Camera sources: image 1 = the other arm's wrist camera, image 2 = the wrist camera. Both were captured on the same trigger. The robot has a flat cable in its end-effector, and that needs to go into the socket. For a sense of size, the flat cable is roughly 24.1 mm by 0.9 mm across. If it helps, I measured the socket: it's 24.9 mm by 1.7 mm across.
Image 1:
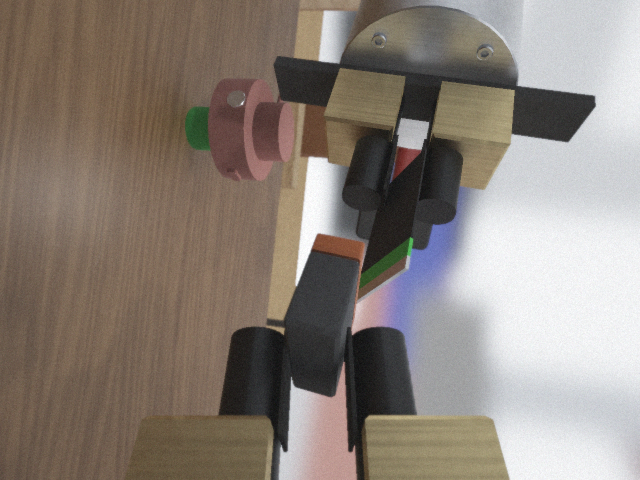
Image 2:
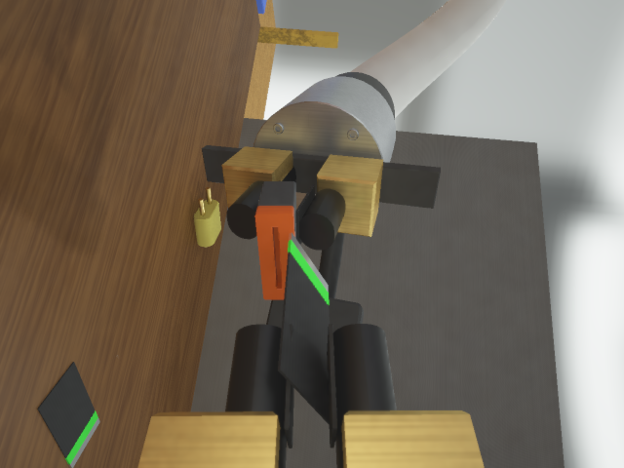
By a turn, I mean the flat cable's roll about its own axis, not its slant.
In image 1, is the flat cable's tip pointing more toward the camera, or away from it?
toward
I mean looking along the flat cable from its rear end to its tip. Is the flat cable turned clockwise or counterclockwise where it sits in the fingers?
counterclockwise
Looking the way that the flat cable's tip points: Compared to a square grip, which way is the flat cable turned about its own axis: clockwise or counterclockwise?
counterclockwise
